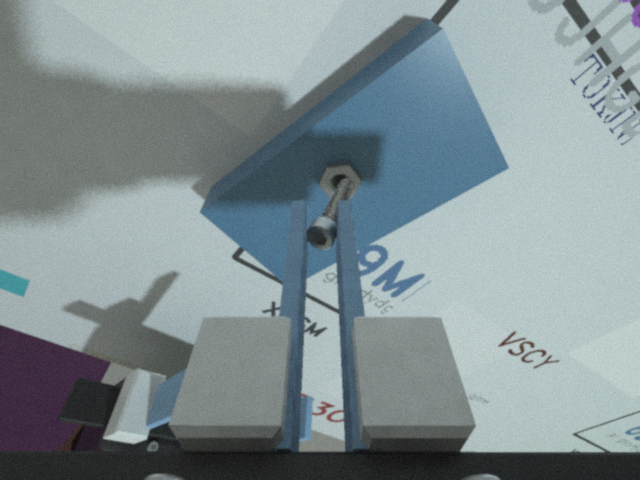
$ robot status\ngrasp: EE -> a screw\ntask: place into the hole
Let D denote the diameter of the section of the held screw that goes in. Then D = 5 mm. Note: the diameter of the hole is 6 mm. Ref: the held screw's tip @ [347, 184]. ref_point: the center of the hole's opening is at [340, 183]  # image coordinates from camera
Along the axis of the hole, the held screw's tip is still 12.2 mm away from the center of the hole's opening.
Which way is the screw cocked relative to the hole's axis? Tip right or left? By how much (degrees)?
right, 17.4°
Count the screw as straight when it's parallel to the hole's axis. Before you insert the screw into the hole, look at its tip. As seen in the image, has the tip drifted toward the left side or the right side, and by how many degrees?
The right side, 17.4 degrees
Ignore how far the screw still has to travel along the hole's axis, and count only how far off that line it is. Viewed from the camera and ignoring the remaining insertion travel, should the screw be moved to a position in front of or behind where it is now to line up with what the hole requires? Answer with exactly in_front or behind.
behind
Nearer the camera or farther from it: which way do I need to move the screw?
Farther from it.
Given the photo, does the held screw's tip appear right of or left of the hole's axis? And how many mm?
right, 2.3 mm
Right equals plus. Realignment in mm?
-2.3 mm
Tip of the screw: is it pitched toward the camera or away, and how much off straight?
Away, 3.0°
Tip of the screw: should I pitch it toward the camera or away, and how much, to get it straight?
Toward, 3.0°
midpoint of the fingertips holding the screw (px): [321, 229]
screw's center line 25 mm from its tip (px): [324, 229]
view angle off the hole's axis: 30.5°
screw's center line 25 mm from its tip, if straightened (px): [352, 233]
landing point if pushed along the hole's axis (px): [345, 166]
